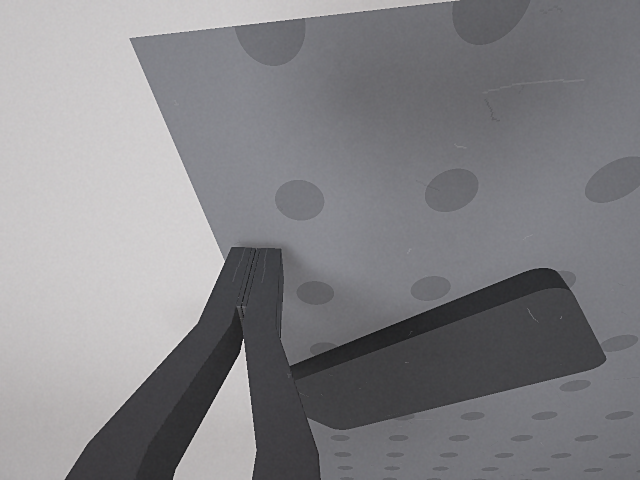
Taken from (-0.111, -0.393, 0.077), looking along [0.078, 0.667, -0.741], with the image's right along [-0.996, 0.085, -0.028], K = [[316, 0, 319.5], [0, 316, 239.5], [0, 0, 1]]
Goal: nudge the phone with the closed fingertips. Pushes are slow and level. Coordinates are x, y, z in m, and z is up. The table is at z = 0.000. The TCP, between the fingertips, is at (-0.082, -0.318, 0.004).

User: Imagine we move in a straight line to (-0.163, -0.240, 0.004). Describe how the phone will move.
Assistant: It slides, and turns clockwise by about 35° (seen from above).

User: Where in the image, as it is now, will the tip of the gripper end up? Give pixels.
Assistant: (458, 368)

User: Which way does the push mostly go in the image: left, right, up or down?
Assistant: right

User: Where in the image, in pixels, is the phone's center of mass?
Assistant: (412, 372)
